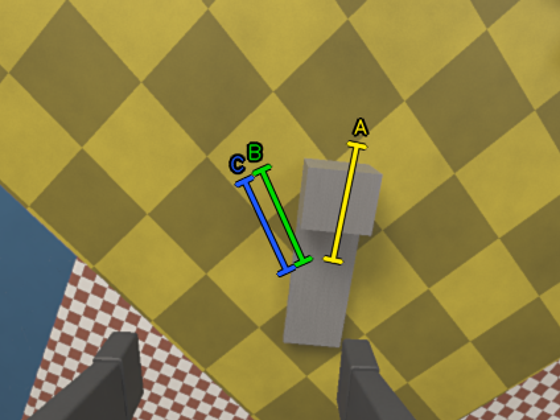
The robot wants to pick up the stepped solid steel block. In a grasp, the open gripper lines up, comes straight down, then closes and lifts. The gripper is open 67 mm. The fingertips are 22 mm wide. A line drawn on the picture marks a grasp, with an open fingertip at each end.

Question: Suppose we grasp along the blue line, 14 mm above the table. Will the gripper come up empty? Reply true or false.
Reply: true
